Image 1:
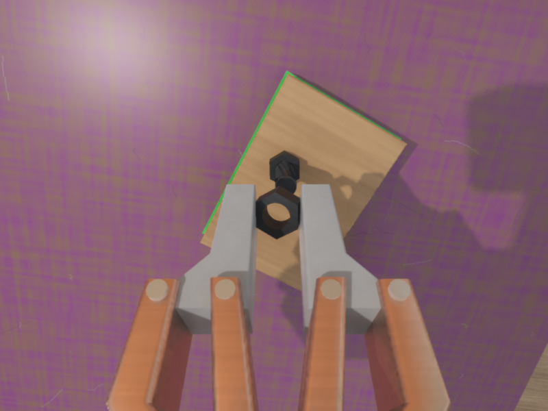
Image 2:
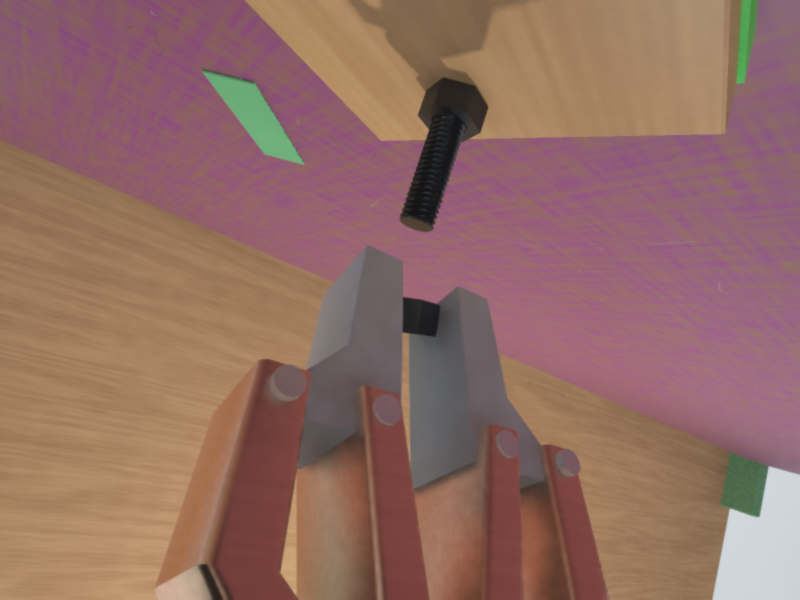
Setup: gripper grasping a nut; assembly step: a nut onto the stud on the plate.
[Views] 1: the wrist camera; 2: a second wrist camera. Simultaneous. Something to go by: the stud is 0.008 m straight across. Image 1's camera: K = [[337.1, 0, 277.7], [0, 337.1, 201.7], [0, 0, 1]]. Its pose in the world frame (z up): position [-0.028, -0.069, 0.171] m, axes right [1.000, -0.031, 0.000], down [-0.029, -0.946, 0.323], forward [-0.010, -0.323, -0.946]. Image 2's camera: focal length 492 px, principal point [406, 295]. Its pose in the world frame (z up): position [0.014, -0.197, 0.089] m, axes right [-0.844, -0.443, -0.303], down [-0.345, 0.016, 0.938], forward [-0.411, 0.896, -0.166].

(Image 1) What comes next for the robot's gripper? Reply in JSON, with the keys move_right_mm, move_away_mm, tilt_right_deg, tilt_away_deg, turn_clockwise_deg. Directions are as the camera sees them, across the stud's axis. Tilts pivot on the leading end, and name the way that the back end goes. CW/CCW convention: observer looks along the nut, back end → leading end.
{"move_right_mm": 2.2, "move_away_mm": -2.0, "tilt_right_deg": 11, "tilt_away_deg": 0, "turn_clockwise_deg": 0}

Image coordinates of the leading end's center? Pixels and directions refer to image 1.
[280, 208]

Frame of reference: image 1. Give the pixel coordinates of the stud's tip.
[285, 186]

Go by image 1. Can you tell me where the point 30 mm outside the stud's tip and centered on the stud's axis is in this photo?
[288, 218]

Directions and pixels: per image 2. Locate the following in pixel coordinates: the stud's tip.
[415, 225]

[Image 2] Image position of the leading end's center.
[405, 299]

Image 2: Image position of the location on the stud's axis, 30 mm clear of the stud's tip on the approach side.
[372, 357]

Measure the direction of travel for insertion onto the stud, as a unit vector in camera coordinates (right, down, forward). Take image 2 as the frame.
[0.30, -0.94, 0.17]

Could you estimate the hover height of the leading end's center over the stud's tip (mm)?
16.5

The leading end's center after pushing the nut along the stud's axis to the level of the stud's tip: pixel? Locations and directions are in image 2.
[428, 227]

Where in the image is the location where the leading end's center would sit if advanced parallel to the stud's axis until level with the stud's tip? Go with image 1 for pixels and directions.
[279, 192]

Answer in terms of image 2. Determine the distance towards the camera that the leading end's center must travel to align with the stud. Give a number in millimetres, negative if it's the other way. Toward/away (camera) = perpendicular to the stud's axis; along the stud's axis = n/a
-1.0

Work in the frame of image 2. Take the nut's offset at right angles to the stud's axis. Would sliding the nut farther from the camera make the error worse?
No
